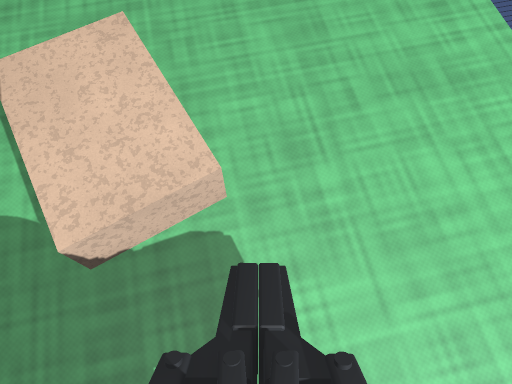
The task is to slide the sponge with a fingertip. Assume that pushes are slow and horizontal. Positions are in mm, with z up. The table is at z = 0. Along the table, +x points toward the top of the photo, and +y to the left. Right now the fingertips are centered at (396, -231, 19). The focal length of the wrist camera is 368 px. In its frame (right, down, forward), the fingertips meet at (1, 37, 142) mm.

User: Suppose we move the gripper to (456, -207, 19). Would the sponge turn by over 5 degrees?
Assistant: Yes

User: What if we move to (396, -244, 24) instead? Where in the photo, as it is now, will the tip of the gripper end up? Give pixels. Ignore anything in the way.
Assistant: (293, 286)

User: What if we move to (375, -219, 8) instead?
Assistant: (228, 349)
